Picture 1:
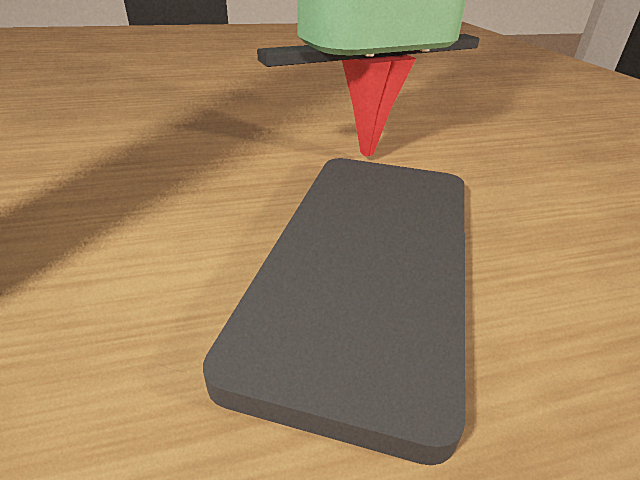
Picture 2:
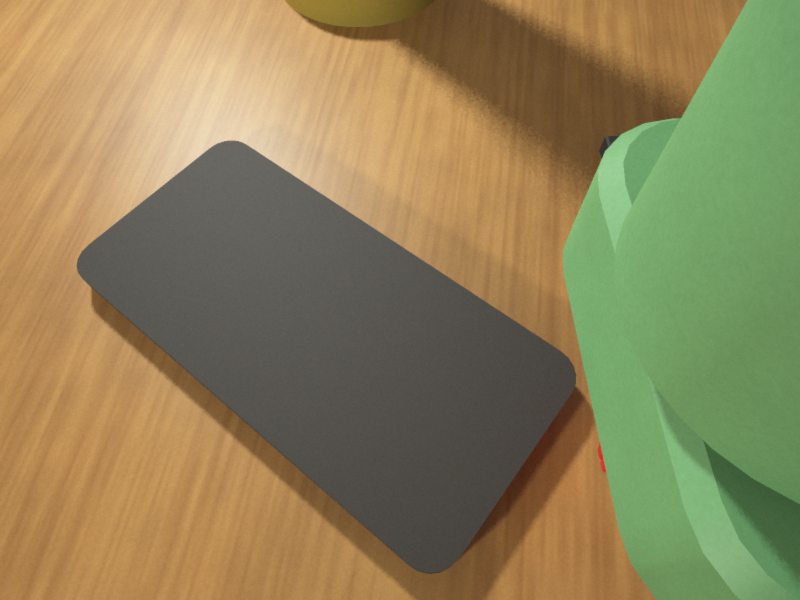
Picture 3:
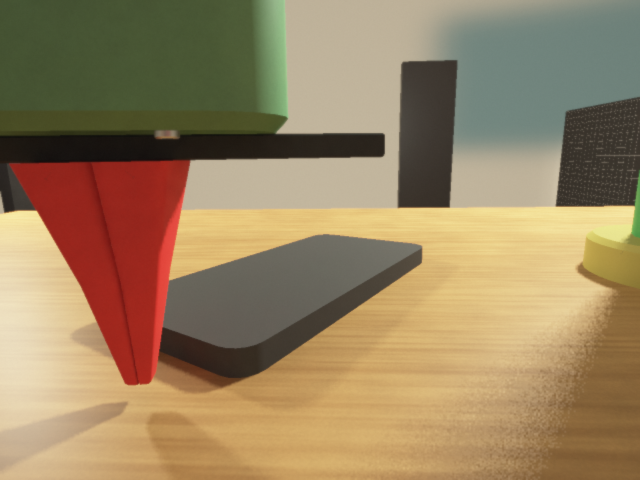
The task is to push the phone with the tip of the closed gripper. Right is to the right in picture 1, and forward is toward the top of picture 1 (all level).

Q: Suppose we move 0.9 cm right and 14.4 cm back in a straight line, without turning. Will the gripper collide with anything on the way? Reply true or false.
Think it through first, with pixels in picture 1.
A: Path of the gripper's tip: (366, 154) to (427, 325)
Height above the table: 0.5 cm to 0.5 cm
After 1.6 cm, a finger hits the phone at (369, 162).
Answer: true
